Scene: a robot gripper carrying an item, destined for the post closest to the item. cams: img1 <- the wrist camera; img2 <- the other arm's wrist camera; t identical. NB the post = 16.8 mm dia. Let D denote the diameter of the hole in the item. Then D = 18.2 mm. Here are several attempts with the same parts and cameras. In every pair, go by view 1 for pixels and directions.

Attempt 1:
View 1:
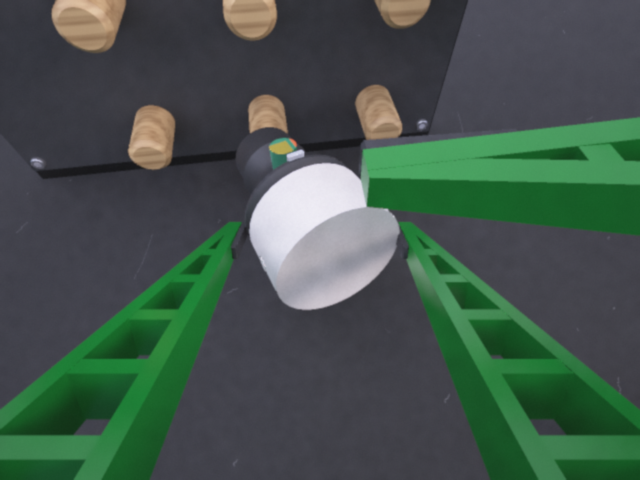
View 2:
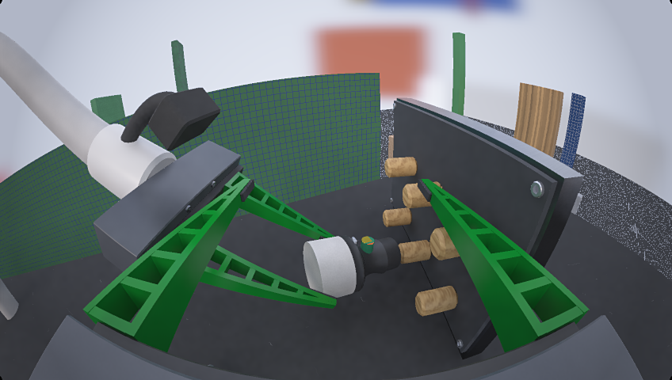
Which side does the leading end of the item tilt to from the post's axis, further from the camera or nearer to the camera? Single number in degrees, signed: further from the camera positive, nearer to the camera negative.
9.5
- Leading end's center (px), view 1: (265, 155)
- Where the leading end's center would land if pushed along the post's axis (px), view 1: (264, 146)
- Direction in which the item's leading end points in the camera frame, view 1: [-0.45, -0.65, 0.61]

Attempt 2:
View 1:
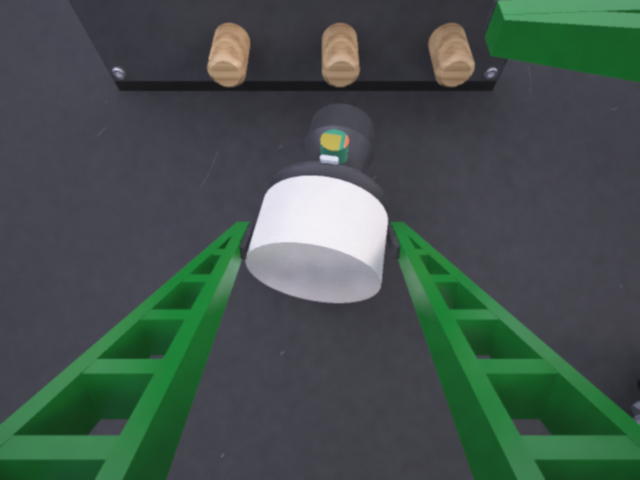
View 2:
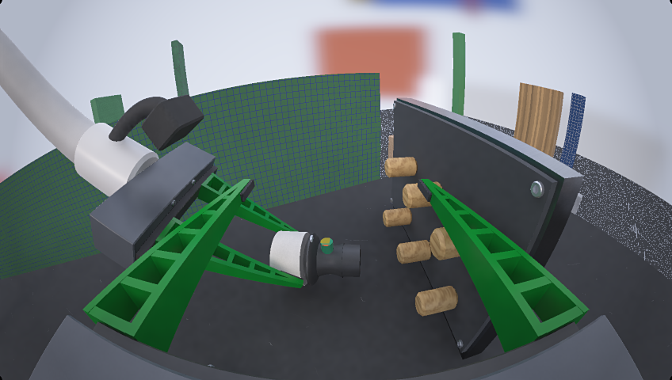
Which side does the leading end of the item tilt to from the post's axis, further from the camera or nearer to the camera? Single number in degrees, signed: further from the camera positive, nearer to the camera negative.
1.2
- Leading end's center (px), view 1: (342, 129)
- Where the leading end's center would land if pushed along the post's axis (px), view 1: (340, 78)
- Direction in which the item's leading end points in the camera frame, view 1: [0.17, -0.86, 0.49]

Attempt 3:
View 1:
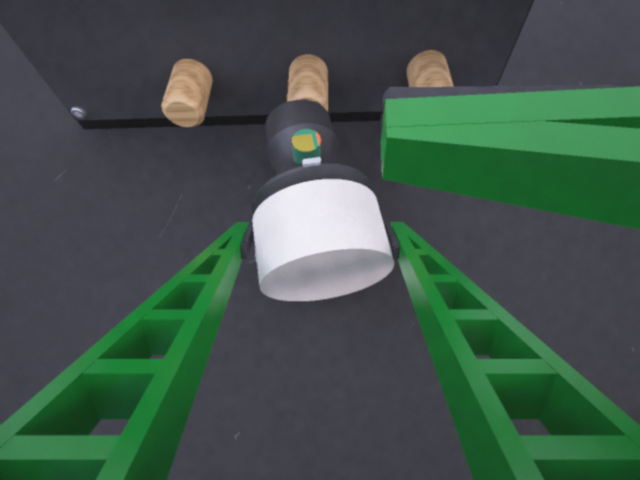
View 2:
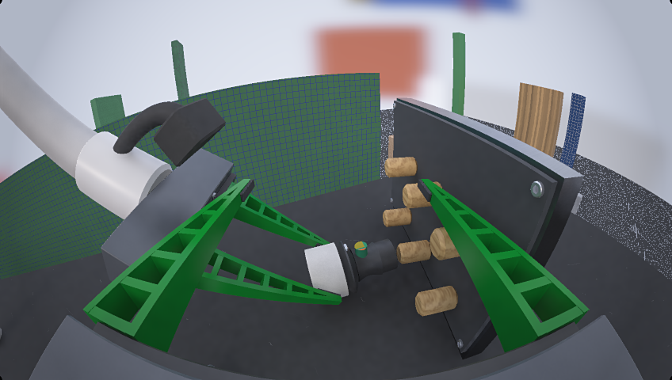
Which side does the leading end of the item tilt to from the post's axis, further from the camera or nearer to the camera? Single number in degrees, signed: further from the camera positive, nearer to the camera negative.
-3.7
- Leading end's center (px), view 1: (297, 124)
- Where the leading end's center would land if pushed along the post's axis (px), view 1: (298, 116)
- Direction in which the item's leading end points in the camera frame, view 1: [-0.17, -0.88, 0.43]

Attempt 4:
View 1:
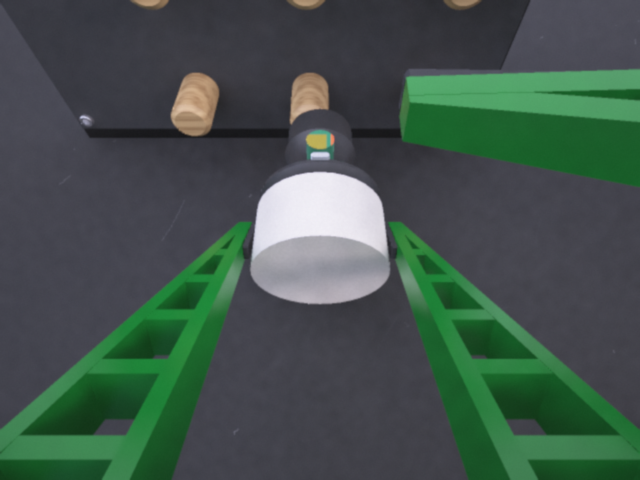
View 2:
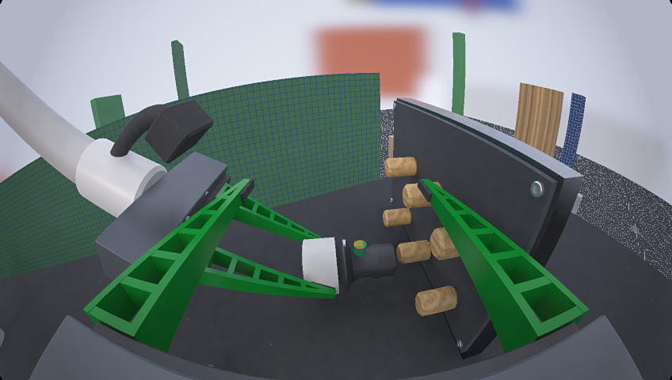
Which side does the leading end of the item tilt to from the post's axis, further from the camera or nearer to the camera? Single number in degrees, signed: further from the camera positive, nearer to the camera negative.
0.1
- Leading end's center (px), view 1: (320, 134)
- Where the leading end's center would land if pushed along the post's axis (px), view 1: (320, 124)
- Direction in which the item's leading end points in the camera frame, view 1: [0.00, -0.83, 0.56]

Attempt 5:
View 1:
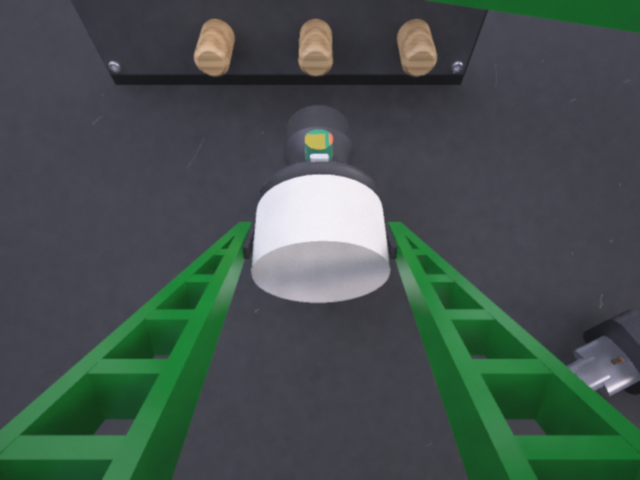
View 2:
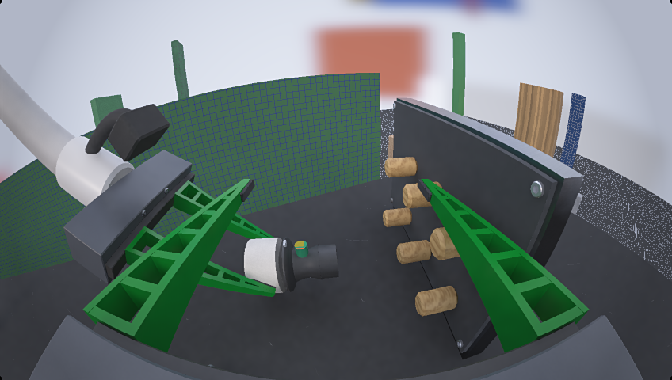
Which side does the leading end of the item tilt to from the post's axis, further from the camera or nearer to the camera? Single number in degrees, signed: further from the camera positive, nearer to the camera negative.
-0.1
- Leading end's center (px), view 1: (317, 130)
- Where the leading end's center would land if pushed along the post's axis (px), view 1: (318, 59)
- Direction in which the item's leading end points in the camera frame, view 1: [-0.02, -0.85, 0.52]
